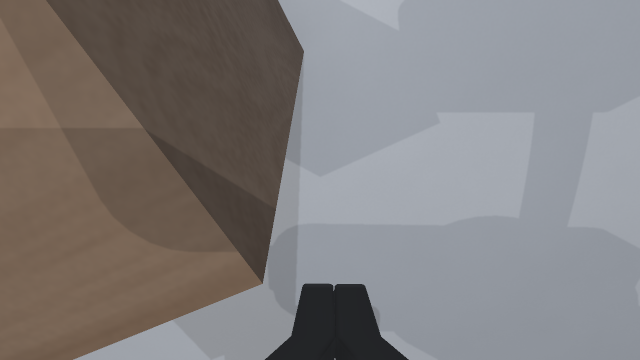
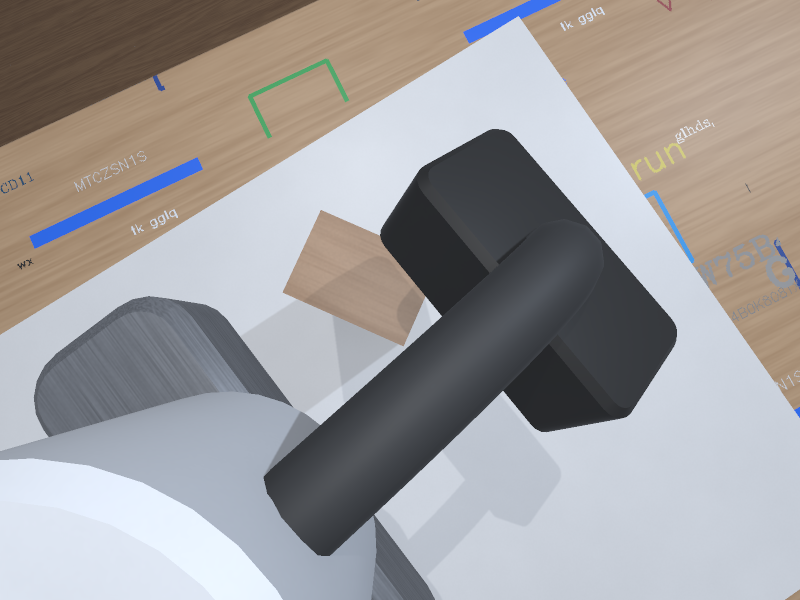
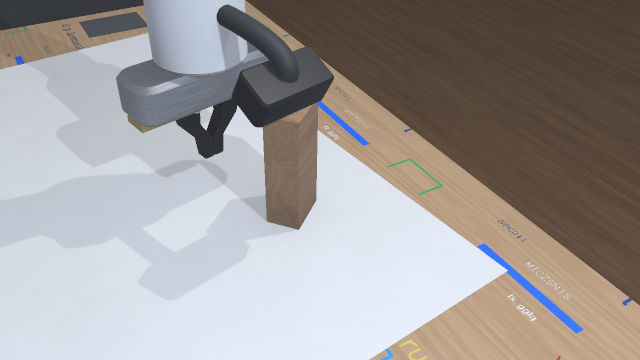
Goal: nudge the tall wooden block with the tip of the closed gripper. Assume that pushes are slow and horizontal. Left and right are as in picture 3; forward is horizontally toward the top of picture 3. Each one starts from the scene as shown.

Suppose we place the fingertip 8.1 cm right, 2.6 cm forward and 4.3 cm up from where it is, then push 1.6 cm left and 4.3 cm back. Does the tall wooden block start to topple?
Yes.

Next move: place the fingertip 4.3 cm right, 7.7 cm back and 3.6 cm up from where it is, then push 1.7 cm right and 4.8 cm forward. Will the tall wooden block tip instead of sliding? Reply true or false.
true

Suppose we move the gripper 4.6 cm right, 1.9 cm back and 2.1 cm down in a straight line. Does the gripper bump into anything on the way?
Yes
